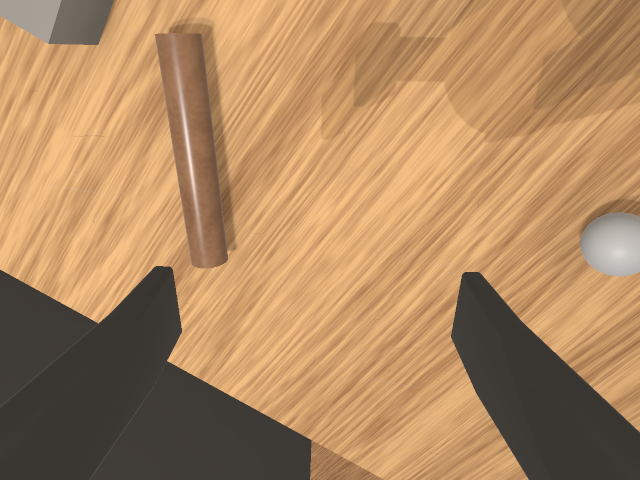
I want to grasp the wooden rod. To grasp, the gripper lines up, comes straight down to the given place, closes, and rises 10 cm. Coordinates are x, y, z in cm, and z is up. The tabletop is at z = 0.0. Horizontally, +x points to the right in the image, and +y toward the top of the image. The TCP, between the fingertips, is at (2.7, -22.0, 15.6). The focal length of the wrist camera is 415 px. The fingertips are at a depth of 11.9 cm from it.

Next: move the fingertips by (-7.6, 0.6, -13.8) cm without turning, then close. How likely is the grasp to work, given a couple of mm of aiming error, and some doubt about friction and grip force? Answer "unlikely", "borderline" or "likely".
borderline

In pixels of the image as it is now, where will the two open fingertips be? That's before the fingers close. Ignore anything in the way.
(122, 162) and (259, 165)

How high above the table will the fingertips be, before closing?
1.8 cm

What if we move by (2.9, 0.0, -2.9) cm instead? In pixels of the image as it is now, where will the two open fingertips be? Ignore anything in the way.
(286, 256) and (514, 260)

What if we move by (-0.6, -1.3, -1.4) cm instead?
(178, 312) and (419, 317)

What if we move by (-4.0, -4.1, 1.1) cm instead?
(53, 436) and (314, 441)

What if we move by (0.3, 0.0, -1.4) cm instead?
(200, 277) and (451, 282)

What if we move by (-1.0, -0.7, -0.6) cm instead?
(155, 311) and (416, 316)

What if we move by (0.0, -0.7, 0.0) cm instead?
(181, 321) and (453, 326)

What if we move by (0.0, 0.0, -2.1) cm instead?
(198, 266) and (437, 271)
